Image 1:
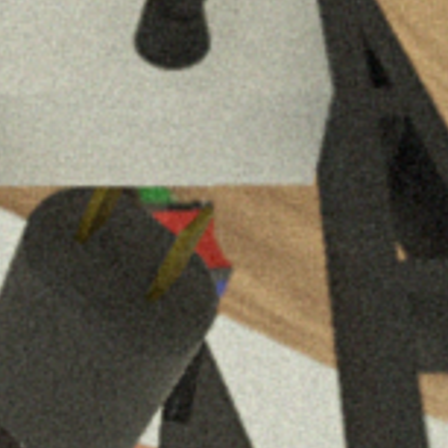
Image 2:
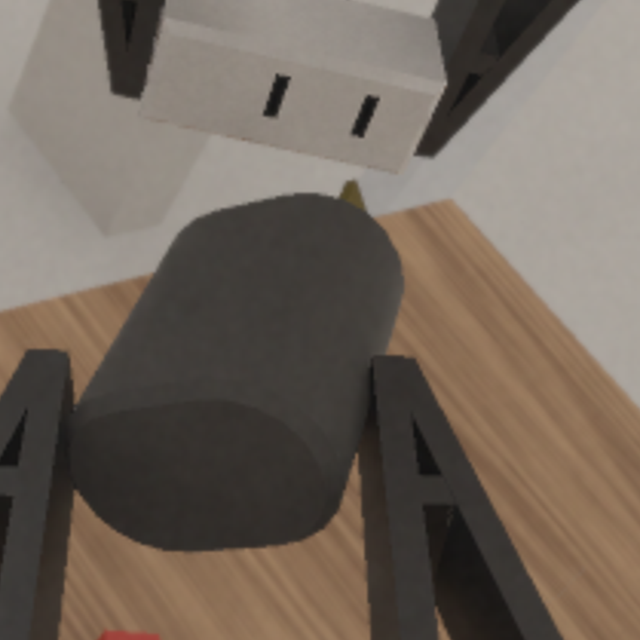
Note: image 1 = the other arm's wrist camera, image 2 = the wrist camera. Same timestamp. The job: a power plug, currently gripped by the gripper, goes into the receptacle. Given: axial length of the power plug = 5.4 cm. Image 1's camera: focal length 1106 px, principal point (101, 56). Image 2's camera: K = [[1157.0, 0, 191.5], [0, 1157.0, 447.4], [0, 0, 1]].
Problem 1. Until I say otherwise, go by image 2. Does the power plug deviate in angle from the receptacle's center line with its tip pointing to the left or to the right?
Right

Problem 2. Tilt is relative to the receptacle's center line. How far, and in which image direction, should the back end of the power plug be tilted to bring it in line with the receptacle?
14.2° to the right

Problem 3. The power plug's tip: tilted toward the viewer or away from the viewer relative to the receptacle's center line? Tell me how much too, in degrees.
10.9 deg away

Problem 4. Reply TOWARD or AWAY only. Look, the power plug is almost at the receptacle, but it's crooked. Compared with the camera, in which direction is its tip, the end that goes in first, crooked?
AWAY

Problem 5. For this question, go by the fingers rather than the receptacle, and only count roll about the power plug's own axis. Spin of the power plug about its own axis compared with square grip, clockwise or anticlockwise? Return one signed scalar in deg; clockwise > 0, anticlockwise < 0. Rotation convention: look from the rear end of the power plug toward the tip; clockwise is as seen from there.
-22.9

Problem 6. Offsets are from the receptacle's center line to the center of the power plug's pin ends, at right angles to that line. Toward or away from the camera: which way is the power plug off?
Away from the camera

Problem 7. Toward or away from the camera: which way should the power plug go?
Toward the camera

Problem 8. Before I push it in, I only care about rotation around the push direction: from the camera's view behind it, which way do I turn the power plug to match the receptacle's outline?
Clockwise

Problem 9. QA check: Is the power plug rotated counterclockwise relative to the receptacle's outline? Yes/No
Yes
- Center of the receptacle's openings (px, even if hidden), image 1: (167, 141)
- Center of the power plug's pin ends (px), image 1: (160, 189)
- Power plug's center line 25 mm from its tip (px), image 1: (105, 297)
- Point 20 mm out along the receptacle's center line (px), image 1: (162, 237)
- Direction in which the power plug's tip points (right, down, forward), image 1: [0.28, -0.70, -0.66]
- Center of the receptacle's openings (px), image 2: (320, 106)
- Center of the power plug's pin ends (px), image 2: (313, 210)
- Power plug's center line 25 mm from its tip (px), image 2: (265, 317)
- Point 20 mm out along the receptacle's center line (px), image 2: (327, 201)
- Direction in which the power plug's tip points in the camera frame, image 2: [0.29, -0.64, 0.71]
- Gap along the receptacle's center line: 16 mm
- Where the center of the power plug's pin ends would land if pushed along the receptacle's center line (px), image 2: (308, 134)
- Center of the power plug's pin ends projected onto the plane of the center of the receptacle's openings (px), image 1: (164, 109)
